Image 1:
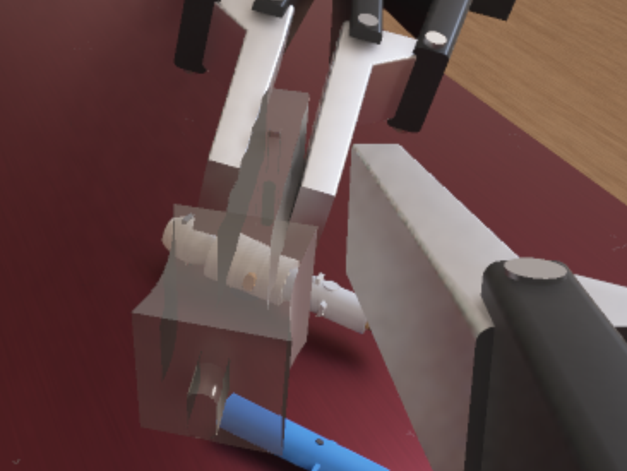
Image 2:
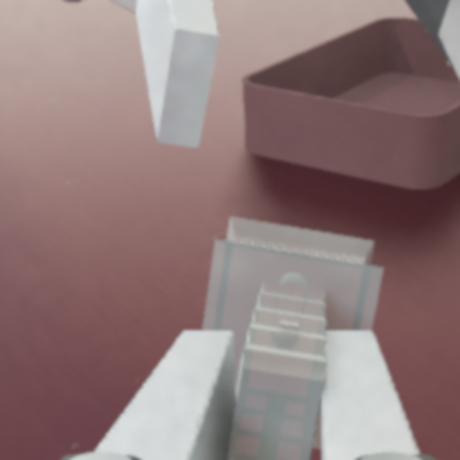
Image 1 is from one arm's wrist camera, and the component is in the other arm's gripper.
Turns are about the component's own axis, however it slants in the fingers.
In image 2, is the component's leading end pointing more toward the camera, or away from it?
away
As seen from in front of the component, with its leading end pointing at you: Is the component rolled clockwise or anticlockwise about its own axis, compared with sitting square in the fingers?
anticlockwise
